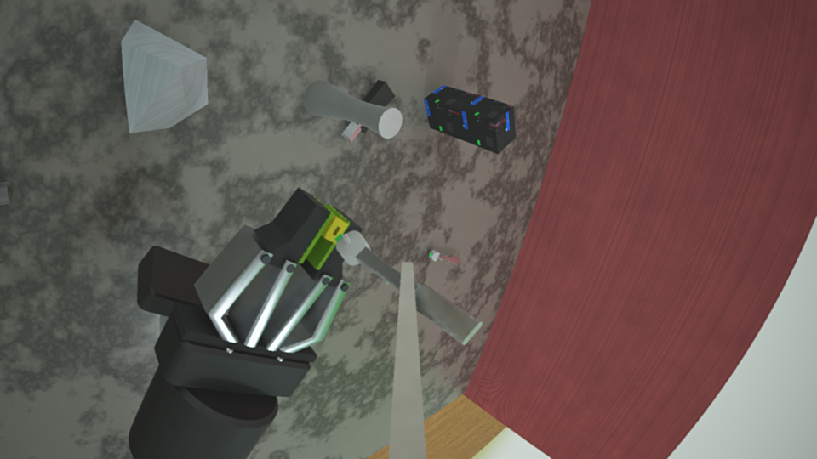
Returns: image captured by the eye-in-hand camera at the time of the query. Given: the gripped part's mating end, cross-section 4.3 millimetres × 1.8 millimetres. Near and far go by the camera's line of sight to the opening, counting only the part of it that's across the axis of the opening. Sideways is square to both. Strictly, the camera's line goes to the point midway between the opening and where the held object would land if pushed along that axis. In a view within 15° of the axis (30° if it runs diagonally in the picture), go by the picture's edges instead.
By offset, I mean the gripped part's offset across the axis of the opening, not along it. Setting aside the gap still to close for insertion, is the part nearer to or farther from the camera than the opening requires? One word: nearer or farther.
nearer

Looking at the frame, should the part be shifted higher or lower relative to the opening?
Higher

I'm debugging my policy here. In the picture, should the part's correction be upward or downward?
Upward
